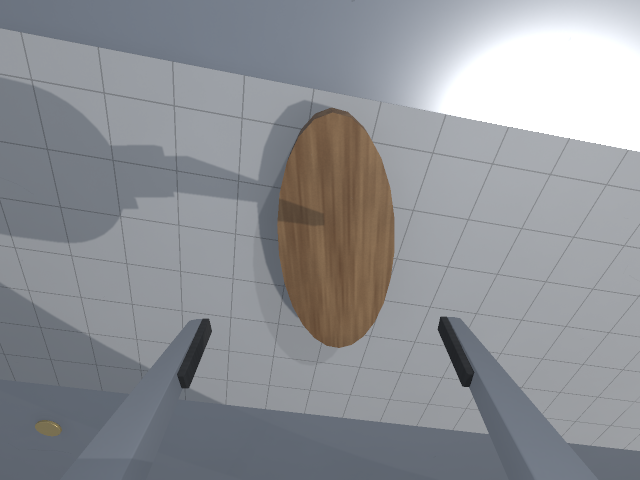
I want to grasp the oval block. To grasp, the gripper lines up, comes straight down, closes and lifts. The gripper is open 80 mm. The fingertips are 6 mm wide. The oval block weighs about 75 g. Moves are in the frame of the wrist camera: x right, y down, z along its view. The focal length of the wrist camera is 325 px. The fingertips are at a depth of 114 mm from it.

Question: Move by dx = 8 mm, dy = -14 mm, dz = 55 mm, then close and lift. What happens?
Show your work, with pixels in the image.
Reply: Open fingertips: (261, 269) and (414, 268)
Their height above the table: 27 mm
Way in: clear.
Between the pads: nothing. They close 9 mm short of it.
Answer: The fingers miss it, and close on air.

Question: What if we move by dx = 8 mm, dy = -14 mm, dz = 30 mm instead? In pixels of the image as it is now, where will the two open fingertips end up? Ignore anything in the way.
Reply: (252, 274) and (432, 273)

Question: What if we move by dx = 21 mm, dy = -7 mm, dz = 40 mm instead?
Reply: (283, 287) and (451, 286)

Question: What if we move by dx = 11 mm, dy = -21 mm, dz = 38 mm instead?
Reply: (261, 258) and (432, 256)

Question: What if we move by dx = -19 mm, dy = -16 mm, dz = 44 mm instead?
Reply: (203, 267) and (367, 266)

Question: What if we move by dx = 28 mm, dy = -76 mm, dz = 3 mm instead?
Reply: (290, 111) and (513, 107)

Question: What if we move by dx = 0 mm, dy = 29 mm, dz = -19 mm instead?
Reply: (189, 441) and (462, 440)

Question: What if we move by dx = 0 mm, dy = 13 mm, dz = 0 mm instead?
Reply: (211, 361) and (438, 360)

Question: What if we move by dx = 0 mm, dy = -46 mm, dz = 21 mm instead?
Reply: (228, 200) and (419, 198)
